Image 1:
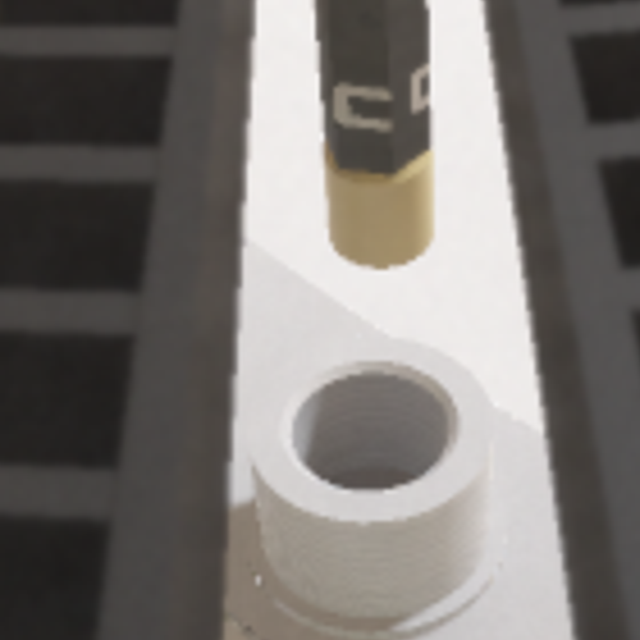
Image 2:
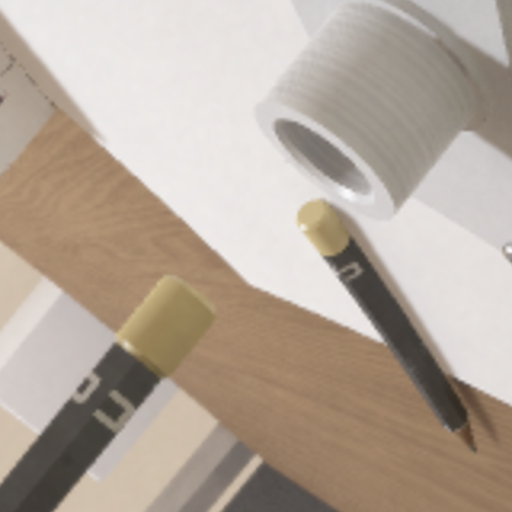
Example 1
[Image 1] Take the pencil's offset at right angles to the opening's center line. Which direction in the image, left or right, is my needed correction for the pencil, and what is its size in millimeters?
Left, 2 mm
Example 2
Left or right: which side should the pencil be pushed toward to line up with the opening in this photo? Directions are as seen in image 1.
left
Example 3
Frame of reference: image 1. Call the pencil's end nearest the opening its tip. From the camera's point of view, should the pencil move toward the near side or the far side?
Toward the near side.
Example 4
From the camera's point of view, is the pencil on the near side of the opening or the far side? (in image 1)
The far side.
